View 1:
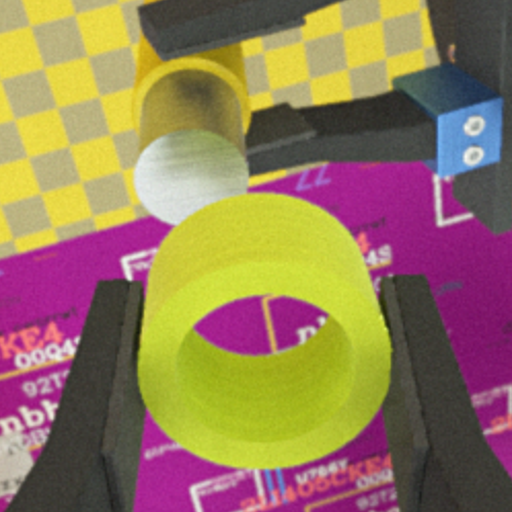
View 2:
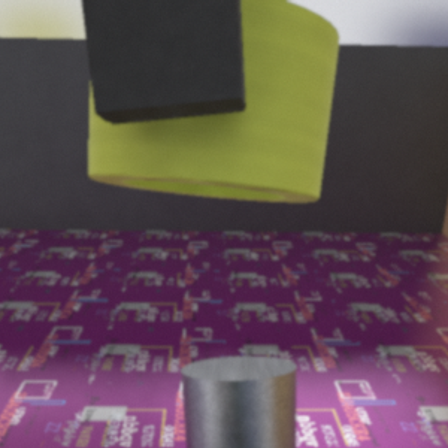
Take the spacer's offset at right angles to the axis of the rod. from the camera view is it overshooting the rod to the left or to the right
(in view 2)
to the left
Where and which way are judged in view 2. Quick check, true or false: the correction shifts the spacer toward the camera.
False
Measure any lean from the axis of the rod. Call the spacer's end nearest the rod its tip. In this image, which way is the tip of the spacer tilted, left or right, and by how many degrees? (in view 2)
Left, 7 degrees
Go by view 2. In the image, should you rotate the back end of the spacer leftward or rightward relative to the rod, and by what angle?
Leftward, 7°
